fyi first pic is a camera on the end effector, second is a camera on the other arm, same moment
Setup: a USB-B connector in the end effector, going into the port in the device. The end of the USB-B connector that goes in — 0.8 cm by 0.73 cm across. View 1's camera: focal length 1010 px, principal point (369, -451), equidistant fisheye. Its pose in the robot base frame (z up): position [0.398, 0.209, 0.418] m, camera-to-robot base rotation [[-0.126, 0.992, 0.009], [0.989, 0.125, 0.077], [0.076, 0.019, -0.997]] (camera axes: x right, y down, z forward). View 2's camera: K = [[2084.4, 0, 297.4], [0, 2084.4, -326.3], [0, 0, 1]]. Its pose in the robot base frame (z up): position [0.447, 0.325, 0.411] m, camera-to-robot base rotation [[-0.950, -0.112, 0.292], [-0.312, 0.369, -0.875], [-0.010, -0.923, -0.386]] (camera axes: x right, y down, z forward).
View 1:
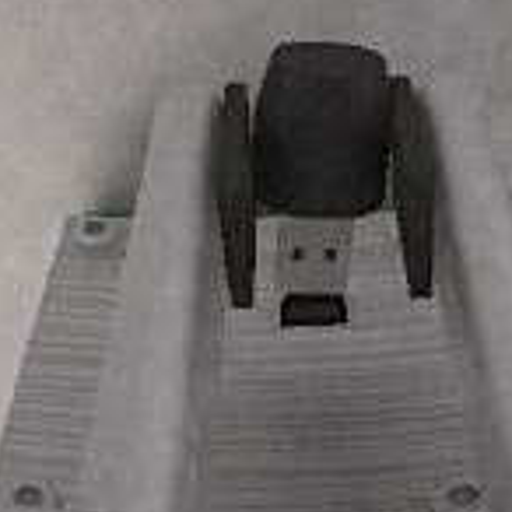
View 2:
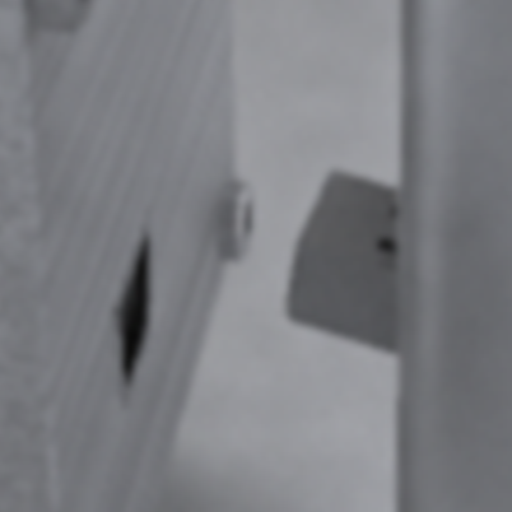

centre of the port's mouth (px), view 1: (313, 306)
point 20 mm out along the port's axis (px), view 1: (303, 191)
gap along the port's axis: 11.6 mm
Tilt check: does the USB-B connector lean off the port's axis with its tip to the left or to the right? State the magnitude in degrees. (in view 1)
8° left
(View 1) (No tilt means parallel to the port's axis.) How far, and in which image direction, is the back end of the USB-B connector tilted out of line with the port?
8° to the right
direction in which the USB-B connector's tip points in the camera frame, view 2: [-0.95, -0.24, 0.21]
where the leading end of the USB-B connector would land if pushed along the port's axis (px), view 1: (315, 342)
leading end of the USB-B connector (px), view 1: (309, 277)
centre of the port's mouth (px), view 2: (134, 314)
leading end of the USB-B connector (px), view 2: (305, 248)
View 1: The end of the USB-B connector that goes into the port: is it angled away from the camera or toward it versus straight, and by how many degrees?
Toward the camera, 9°
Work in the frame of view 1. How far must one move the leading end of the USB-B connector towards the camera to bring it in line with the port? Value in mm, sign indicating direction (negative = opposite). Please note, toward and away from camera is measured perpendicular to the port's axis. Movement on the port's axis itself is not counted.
-6.8
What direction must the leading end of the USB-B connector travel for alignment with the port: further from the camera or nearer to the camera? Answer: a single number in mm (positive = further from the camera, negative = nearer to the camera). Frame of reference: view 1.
6.8
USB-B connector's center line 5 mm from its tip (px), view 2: (379, 271)
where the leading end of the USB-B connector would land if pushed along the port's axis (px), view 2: (130, 231)
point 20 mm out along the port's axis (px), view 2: (433, 345)
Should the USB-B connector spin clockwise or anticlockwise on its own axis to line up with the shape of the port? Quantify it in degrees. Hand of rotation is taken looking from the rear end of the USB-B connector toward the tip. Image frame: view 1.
0°
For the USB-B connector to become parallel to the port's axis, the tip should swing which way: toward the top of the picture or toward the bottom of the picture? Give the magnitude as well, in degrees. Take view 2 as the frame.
12° down
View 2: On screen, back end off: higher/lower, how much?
Lower, 12°
